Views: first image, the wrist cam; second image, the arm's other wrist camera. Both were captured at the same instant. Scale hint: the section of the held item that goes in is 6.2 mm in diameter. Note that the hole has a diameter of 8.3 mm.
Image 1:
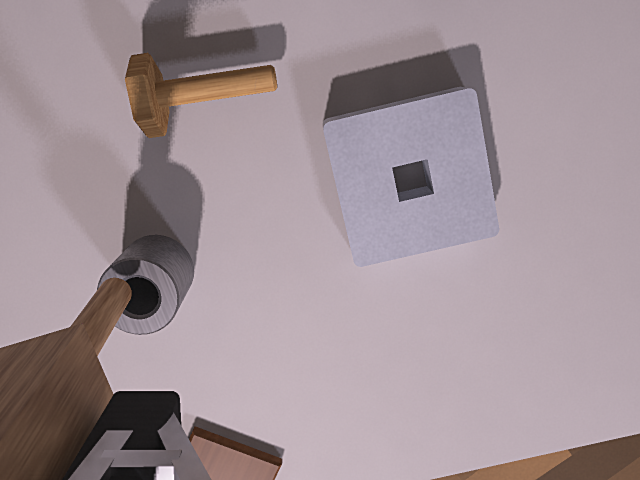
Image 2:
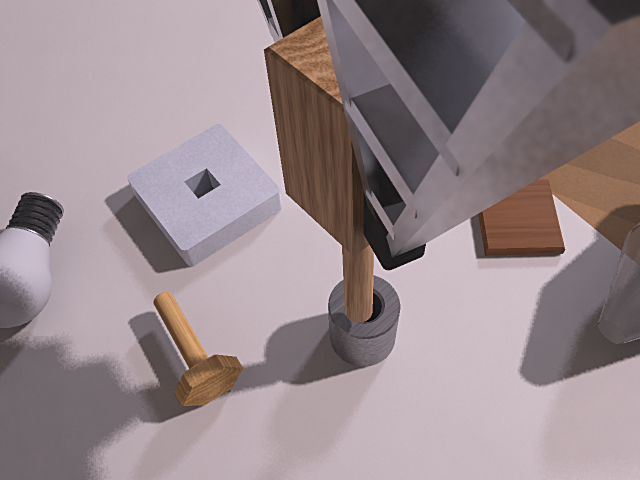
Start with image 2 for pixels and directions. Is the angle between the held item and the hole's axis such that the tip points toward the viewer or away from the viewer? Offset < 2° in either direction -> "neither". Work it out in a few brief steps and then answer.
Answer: If it were straight, the held item would be seen about 25° from end-on
It's seen about 28° from end-on
Its back end leans 28 - 25 = 3° away from the viewer, so its tip points toward the viewer
Answer: Toward

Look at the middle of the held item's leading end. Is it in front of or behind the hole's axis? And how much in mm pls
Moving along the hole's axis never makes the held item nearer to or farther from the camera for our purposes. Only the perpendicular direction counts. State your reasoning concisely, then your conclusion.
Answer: Image 2: tip at [358, 310], hole at [364, 304]
Image 1: tip at [115, 292], hole at [137, 297]
Let g be the gap along the axis, d the offset away from image 2's camera, and s the offset to the right in image 2
s ≈ -1.2 mm
In image 2 it looks -1.3 mm out along the axis: 0.43 g + 0.9 d + 0.01 s = -1.3
In image 1 it looks 1.6 mm out along the axis: 0.42 g - 0.14 d + 0.9 s = 1.6
Solving: g = 5.1 mm, d = -3.9 mm
Answer: In front, 3.9 mm

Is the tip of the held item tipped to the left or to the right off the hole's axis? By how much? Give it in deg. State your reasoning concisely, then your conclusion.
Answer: Tip at [358, 310]
30 mm back along its center line: [358, 233]
If it were straight, that would be at [361, 241]
The difference has a component of 3.5 px to the left
At about 5.39 px/mm, that's 3.5 / 5.39 = 0.6 mm
Its back end leans asin(0.6 / 30) = 1° that way, so its tip points to the right
Answer: Right, 1°

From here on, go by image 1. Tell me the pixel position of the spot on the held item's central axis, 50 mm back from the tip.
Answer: [22, 434]

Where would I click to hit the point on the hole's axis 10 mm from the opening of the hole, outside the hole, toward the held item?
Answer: [124, 315]

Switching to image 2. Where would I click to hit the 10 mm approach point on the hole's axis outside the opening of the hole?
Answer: [365, 285]

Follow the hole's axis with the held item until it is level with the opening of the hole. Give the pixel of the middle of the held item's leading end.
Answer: [358, 319]

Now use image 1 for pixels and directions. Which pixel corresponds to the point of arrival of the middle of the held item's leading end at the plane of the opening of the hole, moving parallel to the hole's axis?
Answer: [122, 284]

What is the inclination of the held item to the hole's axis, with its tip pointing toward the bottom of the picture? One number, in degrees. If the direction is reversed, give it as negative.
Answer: 0
